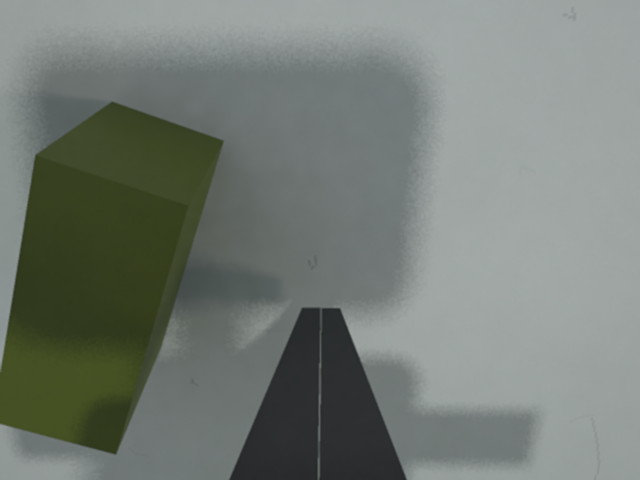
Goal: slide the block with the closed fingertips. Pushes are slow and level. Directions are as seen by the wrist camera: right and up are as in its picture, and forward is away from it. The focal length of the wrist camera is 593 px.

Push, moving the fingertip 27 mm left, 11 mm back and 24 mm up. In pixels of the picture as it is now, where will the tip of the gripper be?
(169, 190)

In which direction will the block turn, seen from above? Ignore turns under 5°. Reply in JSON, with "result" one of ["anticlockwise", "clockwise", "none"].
{"result": "anticlockwise"}
